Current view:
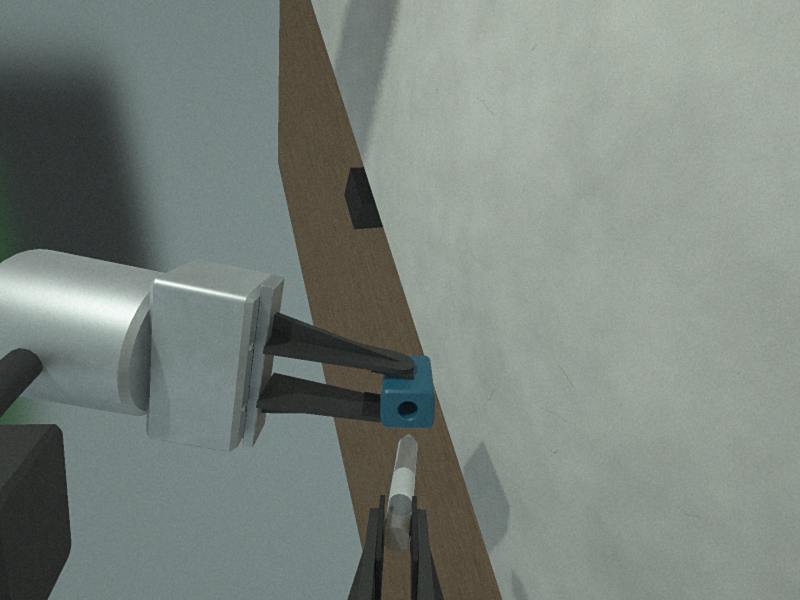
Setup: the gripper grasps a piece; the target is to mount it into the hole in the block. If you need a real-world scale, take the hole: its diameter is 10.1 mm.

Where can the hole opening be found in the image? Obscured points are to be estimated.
(407, 411)

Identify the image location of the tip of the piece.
(409, 436)

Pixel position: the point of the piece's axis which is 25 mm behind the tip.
(404, 469)

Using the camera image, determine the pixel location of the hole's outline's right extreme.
(417, 410)

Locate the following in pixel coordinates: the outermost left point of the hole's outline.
(397, 411)

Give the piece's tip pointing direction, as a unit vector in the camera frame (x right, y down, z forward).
[0.09, -0.18, 0.98]

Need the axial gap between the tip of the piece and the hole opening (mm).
19

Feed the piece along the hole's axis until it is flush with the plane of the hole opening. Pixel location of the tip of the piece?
(408, 411)

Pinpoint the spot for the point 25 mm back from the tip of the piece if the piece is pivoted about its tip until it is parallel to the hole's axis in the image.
(409, 476)

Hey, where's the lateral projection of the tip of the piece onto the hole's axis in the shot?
(408, 435)

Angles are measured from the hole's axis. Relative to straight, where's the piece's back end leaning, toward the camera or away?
It's leaning toward the camera.

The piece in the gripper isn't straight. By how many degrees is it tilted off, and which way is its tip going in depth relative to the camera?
8°, tip away from the camera
